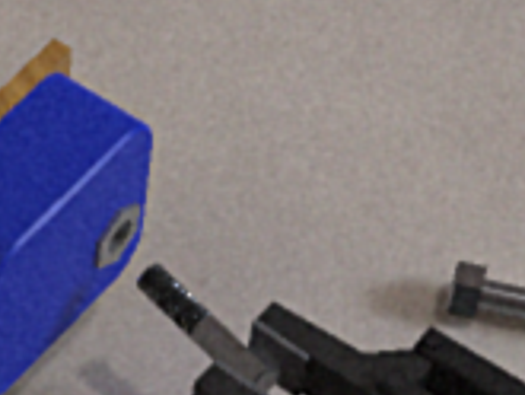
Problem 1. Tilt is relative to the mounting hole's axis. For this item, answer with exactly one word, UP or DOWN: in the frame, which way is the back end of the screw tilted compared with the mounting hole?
DOWN

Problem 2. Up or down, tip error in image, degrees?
Up 11°

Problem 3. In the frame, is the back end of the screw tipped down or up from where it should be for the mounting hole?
down

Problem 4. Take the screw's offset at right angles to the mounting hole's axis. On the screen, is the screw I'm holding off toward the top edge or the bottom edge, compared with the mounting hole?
bottom
